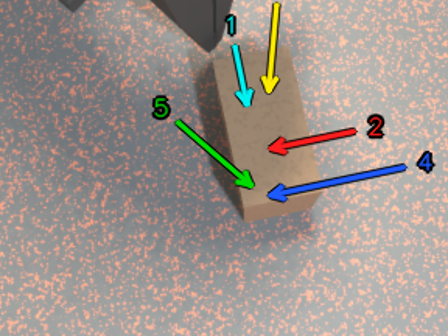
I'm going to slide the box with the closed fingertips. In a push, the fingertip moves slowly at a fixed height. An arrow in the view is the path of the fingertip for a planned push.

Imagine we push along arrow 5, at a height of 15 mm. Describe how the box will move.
It slides, and turns counterclockwise by about 15° (seen from above).
